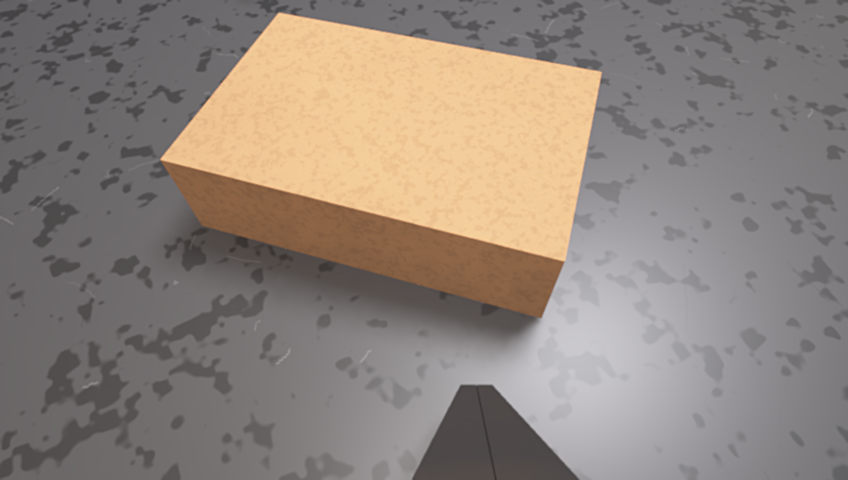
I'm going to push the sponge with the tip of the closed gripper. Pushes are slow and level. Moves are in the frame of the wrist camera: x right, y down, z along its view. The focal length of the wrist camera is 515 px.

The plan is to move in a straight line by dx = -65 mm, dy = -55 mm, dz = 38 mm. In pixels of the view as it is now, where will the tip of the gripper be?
(248, 175)

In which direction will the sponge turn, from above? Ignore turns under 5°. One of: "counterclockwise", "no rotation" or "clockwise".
clockwise
